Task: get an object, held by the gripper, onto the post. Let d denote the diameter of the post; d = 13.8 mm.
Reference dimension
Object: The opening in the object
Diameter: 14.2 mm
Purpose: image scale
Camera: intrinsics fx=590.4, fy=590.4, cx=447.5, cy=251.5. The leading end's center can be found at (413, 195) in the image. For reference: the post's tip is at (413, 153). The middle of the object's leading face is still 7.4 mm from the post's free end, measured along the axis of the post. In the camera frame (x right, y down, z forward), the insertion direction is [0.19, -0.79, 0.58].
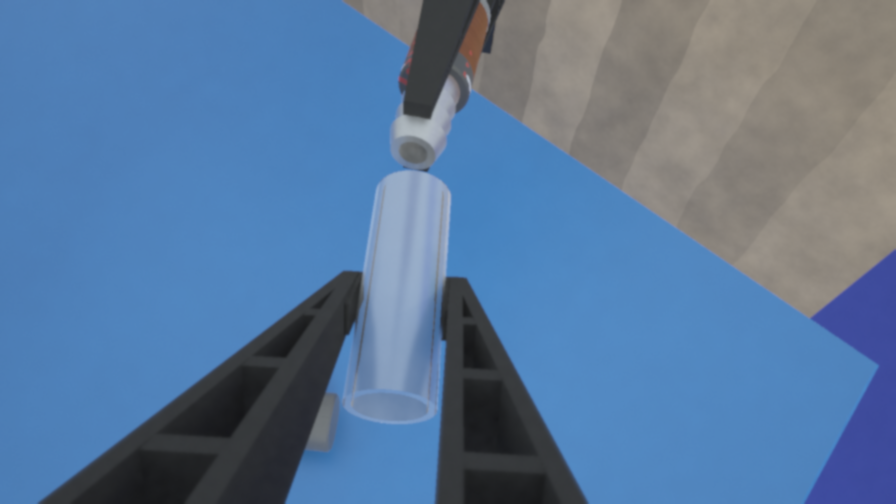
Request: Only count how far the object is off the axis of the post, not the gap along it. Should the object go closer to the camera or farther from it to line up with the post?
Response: Closer
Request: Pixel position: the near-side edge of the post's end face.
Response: (417, 137)
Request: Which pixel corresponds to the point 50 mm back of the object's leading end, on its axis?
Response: (390, 401)
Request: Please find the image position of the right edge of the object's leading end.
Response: (449, 202)
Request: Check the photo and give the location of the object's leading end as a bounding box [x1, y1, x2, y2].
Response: [376, 169, 450, 218]
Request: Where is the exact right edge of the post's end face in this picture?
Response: (435, 160)
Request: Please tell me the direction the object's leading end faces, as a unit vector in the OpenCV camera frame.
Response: [0.05, -0.81, 0.58]
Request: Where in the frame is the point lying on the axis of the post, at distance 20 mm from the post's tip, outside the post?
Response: (391, 218)
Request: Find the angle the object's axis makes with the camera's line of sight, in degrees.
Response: 50°
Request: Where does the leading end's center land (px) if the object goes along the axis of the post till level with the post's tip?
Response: (420, 172)
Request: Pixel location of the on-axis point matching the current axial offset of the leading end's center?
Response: (405, 175)
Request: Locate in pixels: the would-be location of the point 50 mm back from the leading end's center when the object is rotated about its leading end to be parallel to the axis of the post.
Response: (352, 395)
